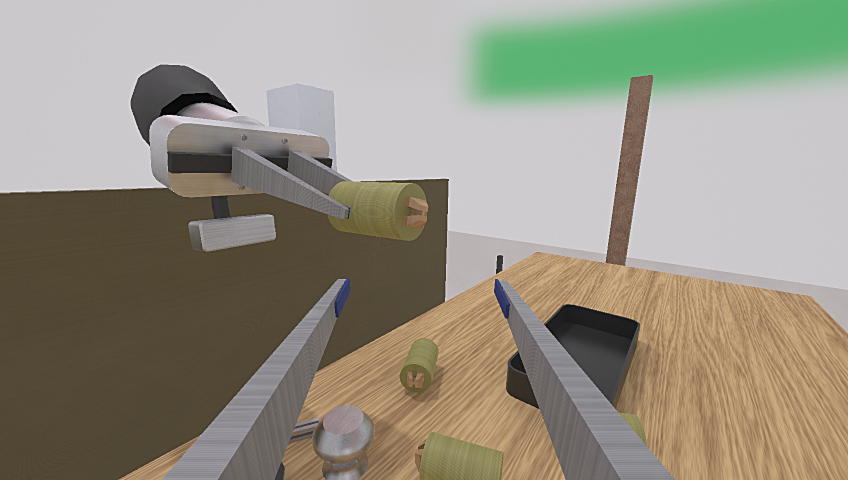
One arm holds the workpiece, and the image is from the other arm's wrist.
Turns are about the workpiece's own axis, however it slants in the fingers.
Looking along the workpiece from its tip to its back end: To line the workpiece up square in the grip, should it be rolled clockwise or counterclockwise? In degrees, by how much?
counterclockwise, 12°
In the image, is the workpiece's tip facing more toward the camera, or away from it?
toward
